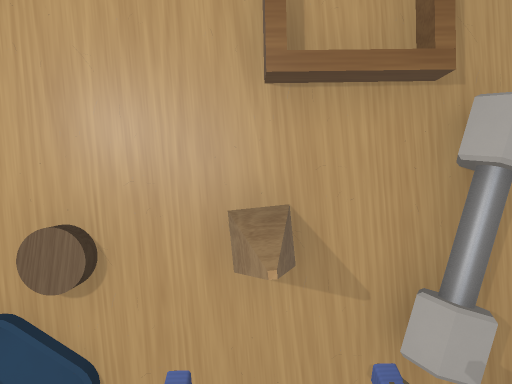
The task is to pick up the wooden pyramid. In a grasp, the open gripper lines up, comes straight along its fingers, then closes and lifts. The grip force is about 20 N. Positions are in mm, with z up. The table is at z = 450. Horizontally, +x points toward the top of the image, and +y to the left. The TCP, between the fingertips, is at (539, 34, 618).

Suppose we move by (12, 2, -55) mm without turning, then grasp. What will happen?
The fingers miss it, and close on air.
